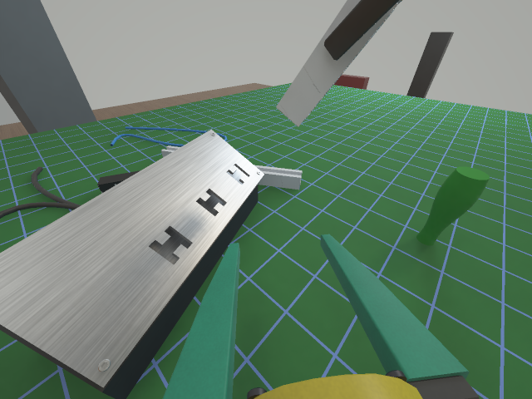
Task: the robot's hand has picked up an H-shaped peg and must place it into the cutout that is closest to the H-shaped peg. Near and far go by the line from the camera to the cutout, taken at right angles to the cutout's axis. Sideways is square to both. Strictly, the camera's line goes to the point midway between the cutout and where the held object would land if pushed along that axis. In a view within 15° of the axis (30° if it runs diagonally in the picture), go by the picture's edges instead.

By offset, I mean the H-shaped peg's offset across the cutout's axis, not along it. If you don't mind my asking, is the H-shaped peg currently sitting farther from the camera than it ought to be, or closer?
closer
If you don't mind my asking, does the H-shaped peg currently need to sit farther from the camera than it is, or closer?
farther
